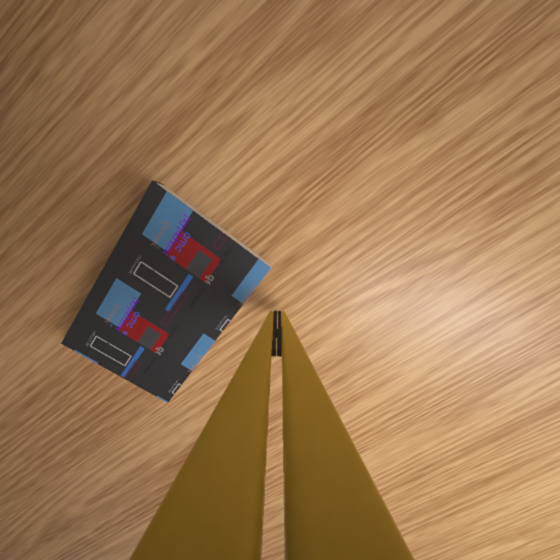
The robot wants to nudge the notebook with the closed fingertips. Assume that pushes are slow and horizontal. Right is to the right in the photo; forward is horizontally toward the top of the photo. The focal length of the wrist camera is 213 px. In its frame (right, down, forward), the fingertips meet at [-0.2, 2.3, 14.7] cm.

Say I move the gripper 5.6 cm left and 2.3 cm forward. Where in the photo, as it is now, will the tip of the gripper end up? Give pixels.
[192, 281]

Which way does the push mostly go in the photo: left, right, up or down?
left

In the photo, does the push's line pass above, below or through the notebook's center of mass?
Above it

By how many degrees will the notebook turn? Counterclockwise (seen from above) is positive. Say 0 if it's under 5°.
19

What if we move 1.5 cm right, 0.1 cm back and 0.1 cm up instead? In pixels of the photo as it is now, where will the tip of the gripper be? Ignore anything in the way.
[299, 315]
